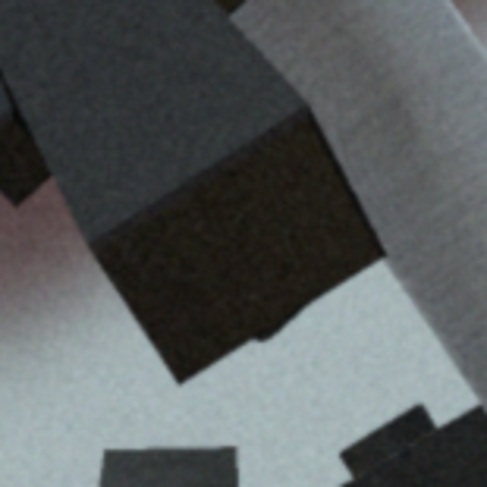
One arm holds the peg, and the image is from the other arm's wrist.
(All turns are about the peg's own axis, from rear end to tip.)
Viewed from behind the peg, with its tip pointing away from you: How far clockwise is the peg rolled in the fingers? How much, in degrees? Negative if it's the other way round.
-9.7
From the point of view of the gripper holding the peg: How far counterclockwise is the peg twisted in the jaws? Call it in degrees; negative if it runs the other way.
+9.7
